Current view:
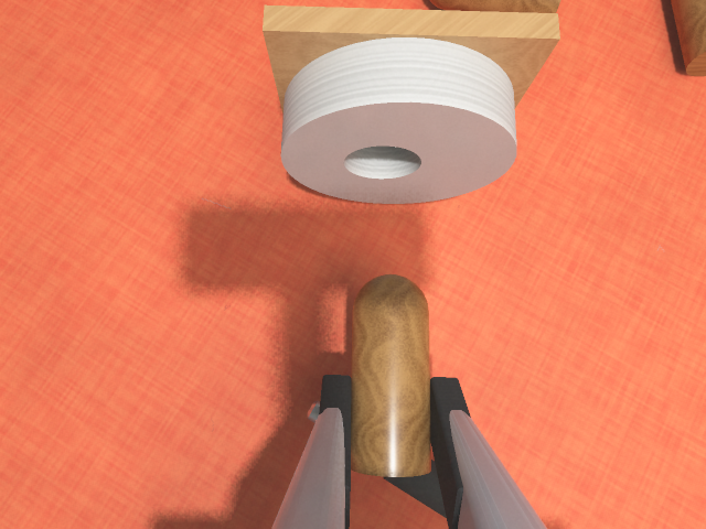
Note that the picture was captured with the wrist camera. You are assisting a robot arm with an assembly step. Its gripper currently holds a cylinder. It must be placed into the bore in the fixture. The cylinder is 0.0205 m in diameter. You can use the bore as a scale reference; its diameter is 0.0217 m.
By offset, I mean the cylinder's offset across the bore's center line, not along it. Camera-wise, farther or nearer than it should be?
Farther

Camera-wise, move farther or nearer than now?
Nearer

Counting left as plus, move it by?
2.5 mm

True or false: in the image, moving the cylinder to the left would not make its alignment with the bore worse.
True

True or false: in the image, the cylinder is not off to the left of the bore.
True
